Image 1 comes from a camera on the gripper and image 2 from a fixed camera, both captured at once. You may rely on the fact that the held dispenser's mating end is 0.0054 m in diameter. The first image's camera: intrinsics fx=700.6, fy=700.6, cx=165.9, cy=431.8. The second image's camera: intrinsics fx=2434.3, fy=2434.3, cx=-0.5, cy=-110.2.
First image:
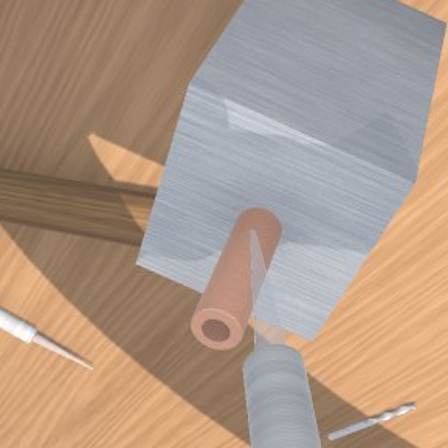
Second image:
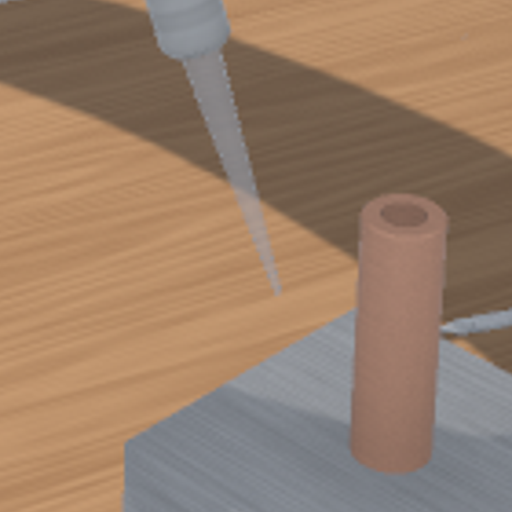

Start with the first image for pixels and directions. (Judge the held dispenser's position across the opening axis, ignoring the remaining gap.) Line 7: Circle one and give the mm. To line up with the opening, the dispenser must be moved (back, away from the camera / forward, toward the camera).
Back, away from the camera, 28.1 mm
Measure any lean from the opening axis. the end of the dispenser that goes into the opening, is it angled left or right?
left
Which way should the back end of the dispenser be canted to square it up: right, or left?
It should be canted left.
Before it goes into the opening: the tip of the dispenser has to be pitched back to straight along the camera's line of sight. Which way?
Toward the lens
